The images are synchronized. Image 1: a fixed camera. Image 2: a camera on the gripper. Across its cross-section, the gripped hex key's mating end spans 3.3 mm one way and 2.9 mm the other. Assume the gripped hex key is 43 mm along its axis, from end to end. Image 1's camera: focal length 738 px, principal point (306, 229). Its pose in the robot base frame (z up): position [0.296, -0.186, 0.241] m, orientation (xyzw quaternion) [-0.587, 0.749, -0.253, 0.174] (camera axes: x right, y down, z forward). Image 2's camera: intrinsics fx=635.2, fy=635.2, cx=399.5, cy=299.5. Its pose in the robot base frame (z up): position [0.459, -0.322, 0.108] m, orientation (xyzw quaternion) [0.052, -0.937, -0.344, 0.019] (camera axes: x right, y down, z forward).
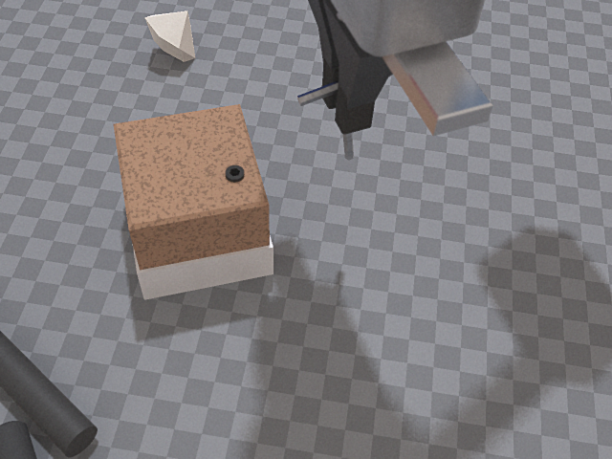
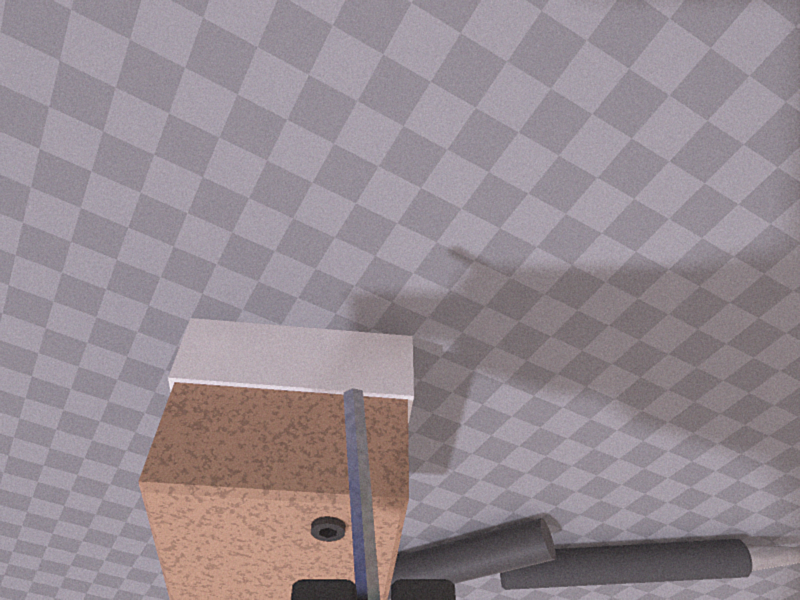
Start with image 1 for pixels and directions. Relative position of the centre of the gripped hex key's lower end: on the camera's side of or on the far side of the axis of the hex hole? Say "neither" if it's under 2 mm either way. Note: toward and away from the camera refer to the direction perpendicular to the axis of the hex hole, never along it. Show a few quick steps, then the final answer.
Image 1: leading end at (349, 156), hex hole at (234, 172)
Image 2: leading end at (353, 393), hex hole at (327, 532)
Let g be the gap along the axis, d the offset away from image 1's camera, and s the offset to the right in image 1
s ≈ 39.7 mm
In image 1 it looks 3.1 mm out along the axis: 0.65 g + 0.76 d - 0.09 s = 3.1
In image 2 it looks -19.5 mm out along the axis: 0.87 g - 0.13 d - 0.47 s = -19.5
Solving: g = 0.3 mm, d = 8.5 mm
Final answer: far side
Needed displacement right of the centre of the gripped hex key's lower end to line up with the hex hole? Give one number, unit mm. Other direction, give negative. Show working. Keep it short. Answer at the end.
Leading end at (349, 156), hex hole at (234, 172)
Gap along the axis ≈ 0.4 mm
Pushed straight in, it lands at (349, 157)
Its miss has a component of 114.0 px right
Scale that way ≈ 2.87 px/mm
Offset = 114.0 / 2.87 = 39.7 mm
Final answer: -39.7
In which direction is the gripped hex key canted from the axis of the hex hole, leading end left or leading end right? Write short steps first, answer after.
Leading end at (349, 156)
10 mm back along its center line: (348, 141)
If it were straight, that would be at (351, 137)
The difference has a component of 3.8 px left
At about 2.94 px/mm, that's 3.8 / 2.94 = 1.3 mm
Its rear end leans asin(1.3 / 10) = 7° that way, so its leading end points right
Final answer: right
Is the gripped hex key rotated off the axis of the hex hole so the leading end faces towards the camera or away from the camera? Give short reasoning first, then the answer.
If it were straight, the gripped hex key would be seen about 42° from end-on
It's seen about 32° from end-on
Its rear end leans 42 - 32 = 10° towards the camera, so its leading end points away from the camera
Final answer: away
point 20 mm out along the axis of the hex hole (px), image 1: (232, 132)
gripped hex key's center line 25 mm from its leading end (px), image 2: (366, 568)
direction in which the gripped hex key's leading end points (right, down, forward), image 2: [-0.11, -0.77, 0.63]
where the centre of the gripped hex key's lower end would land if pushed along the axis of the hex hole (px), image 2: (353, 391)
